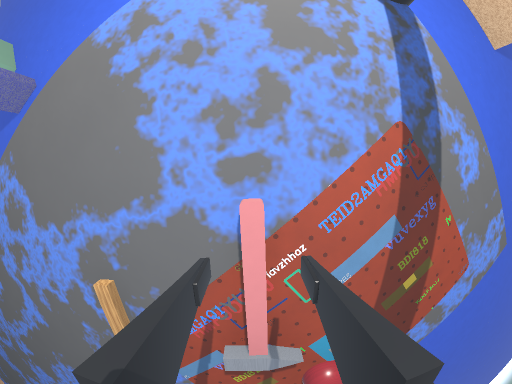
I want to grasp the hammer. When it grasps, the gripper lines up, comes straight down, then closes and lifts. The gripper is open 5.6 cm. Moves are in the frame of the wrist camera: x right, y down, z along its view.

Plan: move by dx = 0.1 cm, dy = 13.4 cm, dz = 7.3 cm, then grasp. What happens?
A finger hits the hammer on the way in.
